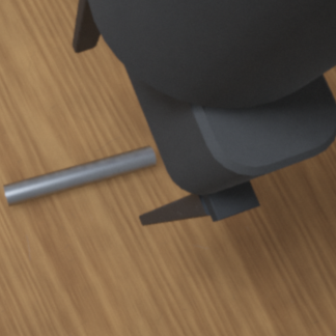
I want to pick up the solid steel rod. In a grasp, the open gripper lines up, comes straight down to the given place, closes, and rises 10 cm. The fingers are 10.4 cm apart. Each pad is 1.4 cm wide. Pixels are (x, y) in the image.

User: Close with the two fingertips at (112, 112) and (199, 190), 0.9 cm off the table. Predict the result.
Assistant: It slips out as the fingers close.
